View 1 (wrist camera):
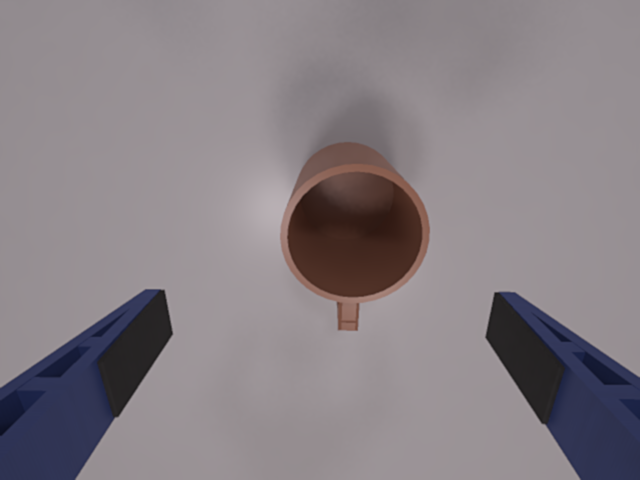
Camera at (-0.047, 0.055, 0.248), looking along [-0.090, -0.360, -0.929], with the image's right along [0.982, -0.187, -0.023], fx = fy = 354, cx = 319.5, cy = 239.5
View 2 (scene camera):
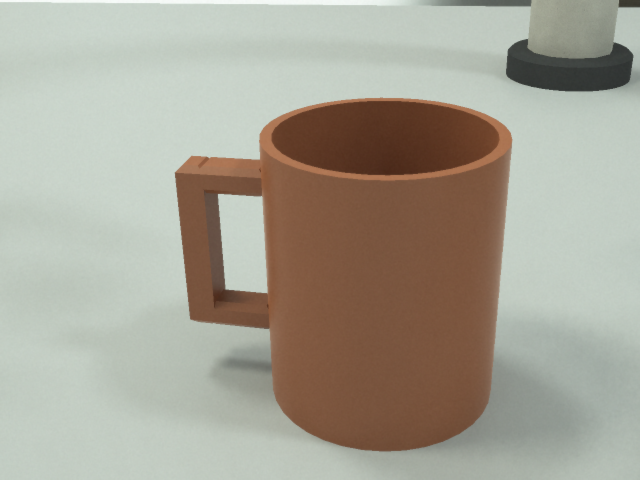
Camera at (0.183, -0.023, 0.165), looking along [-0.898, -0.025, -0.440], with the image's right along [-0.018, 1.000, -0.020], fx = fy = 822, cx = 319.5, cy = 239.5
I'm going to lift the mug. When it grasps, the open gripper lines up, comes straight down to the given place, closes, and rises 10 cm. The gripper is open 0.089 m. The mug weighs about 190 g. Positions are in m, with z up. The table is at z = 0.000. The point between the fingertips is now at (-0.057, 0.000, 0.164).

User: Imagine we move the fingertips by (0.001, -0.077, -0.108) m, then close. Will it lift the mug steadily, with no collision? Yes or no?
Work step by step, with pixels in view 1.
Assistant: Open fingertips: (281, 318) and (420, 319)
Their height above the table: 0.056 m
Way in: clear.
The fingers overlap it by 0.019 m from their tips.
Width at the pads: 0.011 m
Once gripped, the pads press on it head-on.
Weight: about 190 g
Center of mass: (348, 219), 0.057 m horizontally from the middle of where it's gripped
The pads can hold that.
Answer: Yes

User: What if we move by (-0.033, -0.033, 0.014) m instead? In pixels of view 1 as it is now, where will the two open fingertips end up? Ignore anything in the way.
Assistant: (79, 453) and (391, 458)

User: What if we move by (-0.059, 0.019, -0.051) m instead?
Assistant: (69, 226) and (285, 227)

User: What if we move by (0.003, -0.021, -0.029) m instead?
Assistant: (226, 313) and (463, 315)
